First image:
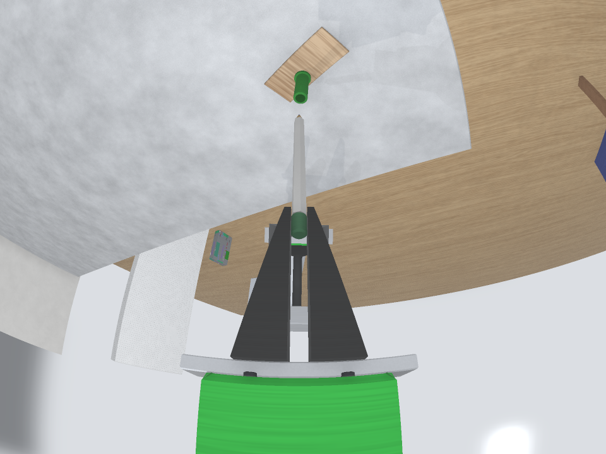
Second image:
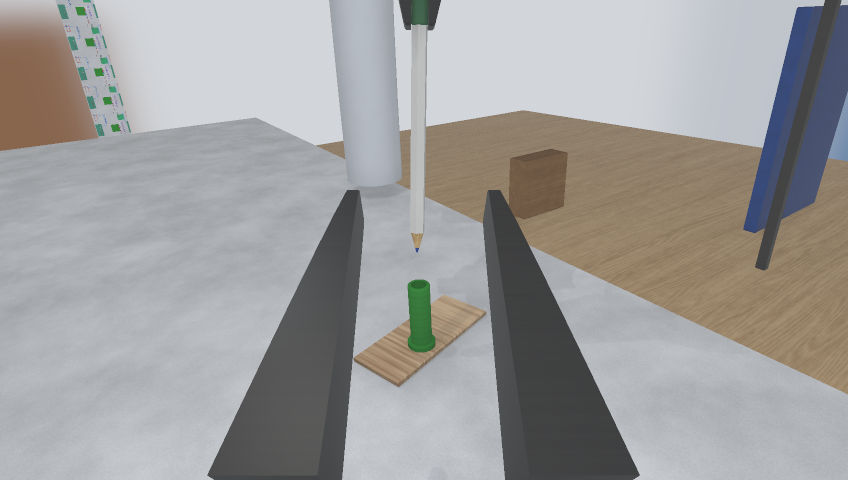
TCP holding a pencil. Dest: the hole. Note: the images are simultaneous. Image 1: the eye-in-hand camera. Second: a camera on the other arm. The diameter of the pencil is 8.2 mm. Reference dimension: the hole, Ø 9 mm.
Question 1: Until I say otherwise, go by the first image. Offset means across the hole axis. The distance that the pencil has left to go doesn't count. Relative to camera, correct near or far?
Near
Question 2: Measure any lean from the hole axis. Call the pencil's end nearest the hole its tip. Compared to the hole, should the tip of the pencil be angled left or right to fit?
Right.
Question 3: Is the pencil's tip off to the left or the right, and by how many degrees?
The left, 3°
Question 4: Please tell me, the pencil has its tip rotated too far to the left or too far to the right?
Too far to the left.
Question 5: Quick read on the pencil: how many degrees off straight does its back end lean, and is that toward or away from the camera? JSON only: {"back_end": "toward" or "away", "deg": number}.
{"back_end": "toward", "deg": 9}
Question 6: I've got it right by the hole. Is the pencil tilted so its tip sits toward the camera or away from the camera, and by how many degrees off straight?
Tip away from the camera, 9°
